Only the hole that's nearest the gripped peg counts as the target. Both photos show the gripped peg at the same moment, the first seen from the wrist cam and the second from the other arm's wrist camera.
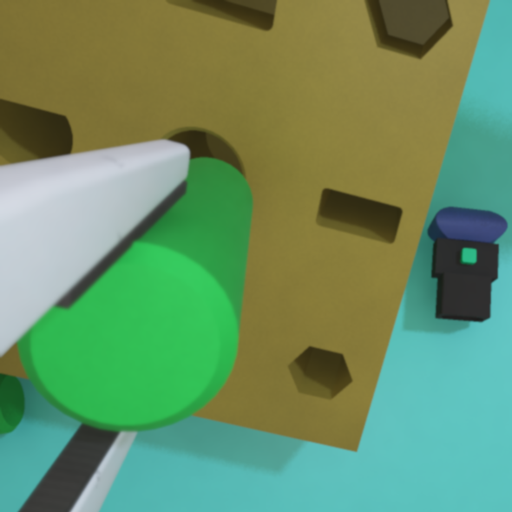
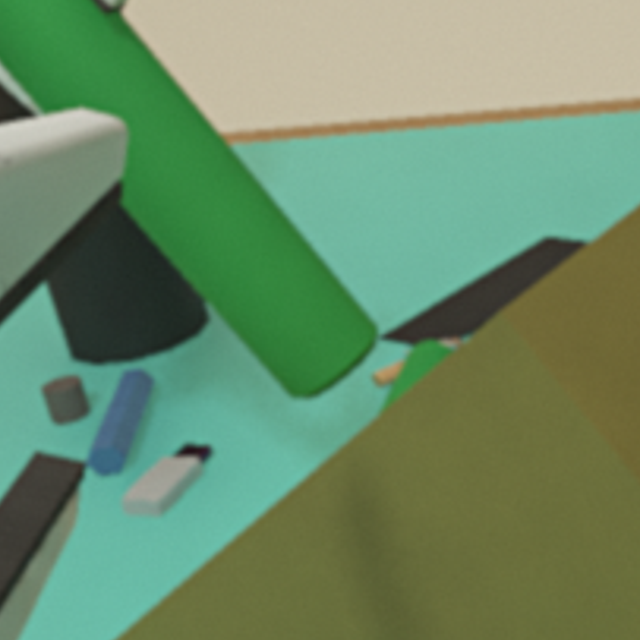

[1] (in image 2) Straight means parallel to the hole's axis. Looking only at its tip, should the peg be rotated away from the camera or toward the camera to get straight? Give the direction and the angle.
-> Toward the camera, 17°
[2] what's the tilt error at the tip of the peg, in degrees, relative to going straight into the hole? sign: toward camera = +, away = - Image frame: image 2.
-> -17°
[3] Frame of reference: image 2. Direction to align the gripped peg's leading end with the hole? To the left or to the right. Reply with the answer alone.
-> right
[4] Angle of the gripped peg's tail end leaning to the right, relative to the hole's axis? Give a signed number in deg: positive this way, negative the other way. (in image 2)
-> -1
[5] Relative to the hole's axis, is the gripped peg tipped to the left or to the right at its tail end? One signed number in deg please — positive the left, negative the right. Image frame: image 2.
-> 1
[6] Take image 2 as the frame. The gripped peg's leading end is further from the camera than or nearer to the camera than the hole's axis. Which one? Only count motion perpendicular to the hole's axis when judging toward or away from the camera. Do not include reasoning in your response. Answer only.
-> nearer
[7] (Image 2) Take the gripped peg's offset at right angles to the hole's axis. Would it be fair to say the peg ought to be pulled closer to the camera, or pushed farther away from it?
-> pushed
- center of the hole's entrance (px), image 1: (198, 174)
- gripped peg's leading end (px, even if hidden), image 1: (207, 201)
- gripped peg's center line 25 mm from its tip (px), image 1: (198, 218)
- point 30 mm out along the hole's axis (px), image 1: (155, 209)
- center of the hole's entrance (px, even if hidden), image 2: (408, 402)
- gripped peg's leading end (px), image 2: (340, 368)
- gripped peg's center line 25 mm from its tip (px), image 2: (264, 278)
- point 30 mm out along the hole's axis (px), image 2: (321, 296)
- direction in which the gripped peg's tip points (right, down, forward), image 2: [0.58, 0.76, 0.29]
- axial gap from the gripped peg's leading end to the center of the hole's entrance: 14.8 mm
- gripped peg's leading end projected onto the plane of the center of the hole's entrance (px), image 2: (383, 421)
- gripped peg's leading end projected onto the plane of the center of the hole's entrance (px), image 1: (224, 184)
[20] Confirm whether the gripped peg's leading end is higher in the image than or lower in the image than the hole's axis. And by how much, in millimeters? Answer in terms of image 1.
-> 3.0 mm lower
